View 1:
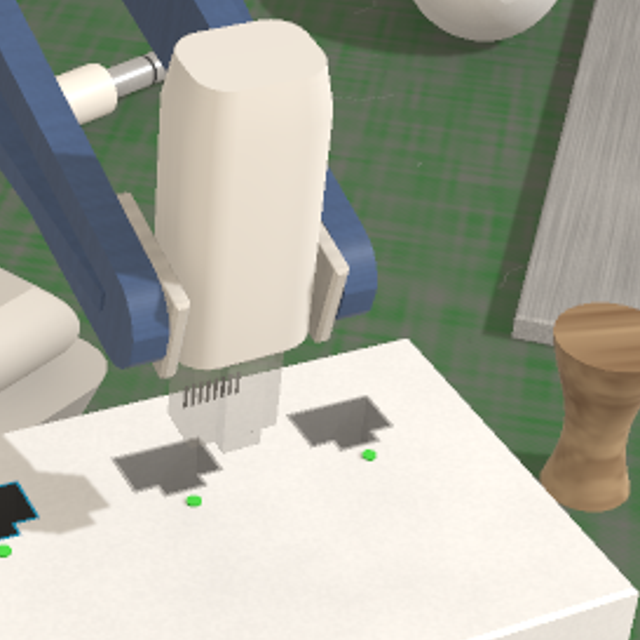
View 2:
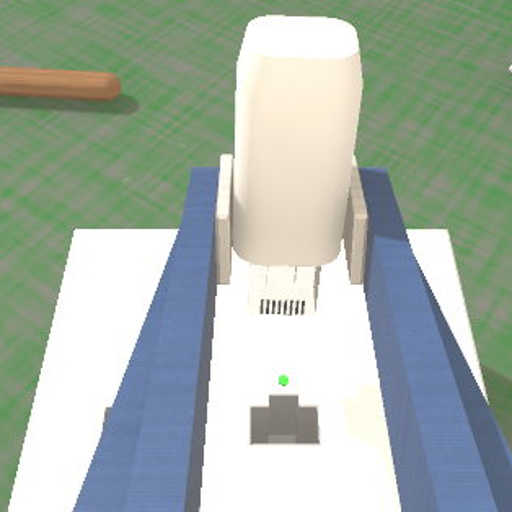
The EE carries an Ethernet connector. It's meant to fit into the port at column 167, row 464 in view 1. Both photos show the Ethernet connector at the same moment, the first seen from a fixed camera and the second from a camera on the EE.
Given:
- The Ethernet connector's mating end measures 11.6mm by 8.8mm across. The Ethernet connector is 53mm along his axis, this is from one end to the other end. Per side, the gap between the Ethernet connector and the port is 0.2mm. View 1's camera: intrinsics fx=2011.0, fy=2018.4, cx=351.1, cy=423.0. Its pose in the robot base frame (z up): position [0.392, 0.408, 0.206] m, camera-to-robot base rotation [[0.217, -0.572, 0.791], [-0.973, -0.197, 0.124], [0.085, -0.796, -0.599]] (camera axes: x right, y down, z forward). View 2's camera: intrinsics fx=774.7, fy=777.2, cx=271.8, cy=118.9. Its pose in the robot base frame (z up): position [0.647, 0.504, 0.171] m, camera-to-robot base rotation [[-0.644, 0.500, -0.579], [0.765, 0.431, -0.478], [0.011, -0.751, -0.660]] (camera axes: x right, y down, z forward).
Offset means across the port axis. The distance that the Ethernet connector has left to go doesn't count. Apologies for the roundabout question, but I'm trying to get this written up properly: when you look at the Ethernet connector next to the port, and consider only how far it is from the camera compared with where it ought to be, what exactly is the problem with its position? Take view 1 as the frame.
It's too close to the camera
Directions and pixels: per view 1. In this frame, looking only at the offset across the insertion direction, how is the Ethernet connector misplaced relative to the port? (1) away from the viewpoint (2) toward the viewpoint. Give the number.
2
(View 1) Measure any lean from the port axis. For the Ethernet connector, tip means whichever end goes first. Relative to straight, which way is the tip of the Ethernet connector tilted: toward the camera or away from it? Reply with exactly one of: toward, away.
away
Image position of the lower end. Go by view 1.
(222, 420)
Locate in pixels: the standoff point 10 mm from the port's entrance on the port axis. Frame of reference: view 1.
(169, 403)
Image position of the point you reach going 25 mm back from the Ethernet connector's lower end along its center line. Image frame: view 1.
(234, 261)
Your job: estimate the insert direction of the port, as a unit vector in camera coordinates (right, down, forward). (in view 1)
[-0.09, 0.80, 0.60]
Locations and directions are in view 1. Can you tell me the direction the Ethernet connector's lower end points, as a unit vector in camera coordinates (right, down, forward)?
[-0.10, 0.72, 0.68]
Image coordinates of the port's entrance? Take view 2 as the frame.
(284, 425)
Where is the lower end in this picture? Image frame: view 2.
(281, 301)
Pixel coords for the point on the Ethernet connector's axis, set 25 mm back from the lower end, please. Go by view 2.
(289, 192)
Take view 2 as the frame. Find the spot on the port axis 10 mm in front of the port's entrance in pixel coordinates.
(285, 395)
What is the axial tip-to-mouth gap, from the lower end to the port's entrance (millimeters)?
16.9
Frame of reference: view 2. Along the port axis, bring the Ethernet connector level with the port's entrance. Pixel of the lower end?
(279, 354)
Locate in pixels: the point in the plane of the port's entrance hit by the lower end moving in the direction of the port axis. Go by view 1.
(215, 526)
